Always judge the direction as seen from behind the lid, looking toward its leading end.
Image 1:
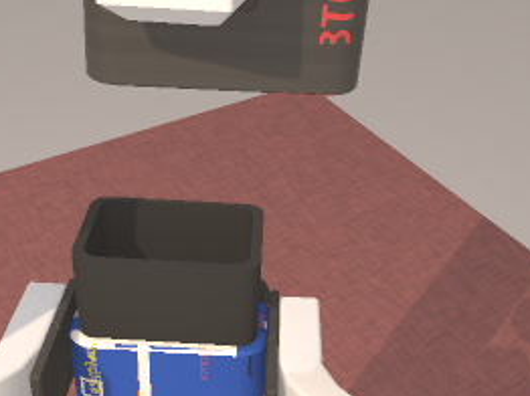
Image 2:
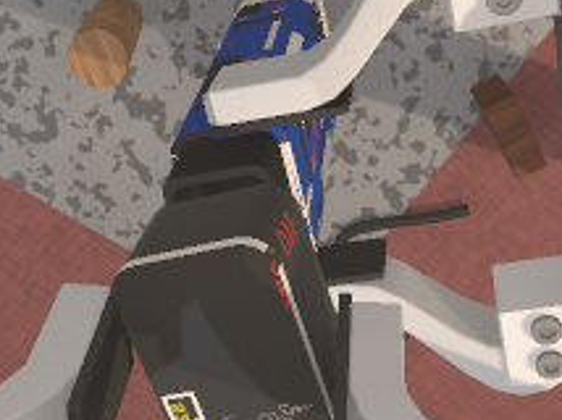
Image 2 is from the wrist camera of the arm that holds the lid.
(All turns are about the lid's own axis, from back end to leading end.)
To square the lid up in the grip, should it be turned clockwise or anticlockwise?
clockwise

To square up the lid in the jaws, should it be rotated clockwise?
yes
